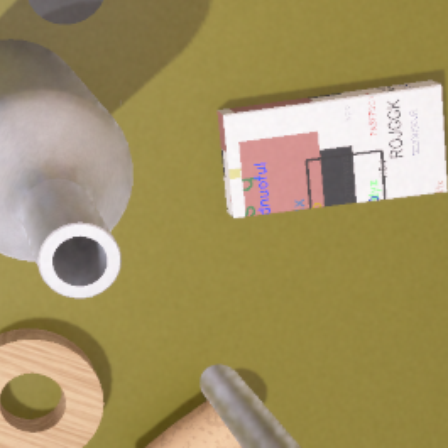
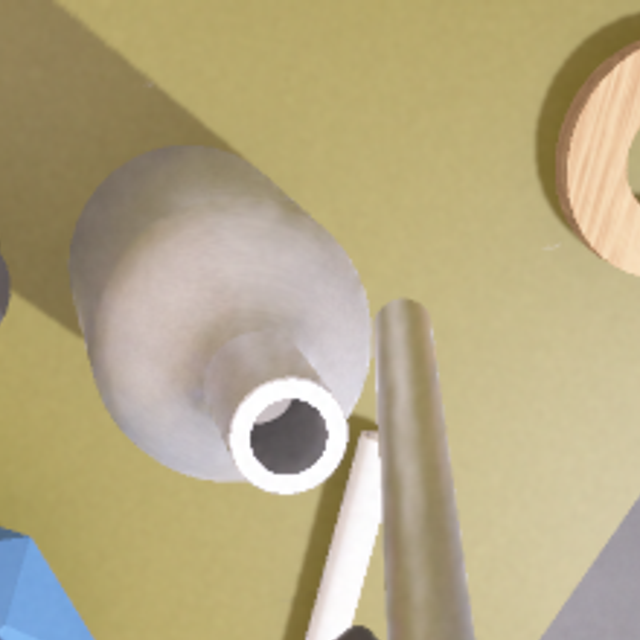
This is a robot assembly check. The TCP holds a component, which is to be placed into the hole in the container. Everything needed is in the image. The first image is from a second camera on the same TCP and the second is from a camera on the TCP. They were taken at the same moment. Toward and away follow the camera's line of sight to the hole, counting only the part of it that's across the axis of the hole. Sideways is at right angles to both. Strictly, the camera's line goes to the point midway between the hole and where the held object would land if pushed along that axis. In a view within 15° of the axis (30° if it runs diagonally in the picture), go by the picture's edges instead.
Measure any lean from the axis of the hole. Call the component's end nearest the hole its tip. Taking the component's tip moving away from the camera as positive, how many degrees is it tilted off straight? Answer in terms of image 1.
13°
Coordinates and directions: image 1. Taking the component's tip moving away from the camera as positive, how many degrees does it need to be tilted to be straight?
-13°
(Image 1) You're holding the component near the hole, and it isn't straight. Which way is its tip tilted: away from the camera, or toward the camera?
away
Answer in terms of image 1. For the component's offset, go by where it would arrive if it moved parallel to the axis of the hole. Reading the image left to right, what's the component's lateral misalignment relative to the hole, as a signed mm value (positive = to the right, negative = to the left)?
+13.9 mm
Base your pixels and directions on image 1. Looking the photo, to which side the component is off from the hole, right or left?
Right
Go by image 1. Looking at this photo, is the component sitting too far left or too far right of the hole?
It's sitting too far right.
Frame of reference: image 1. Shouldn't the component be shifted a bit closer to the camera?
Yes
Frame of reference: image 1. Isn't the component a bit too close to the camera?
No
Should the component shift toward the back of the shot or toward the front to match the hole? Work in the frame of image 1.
Toward the front
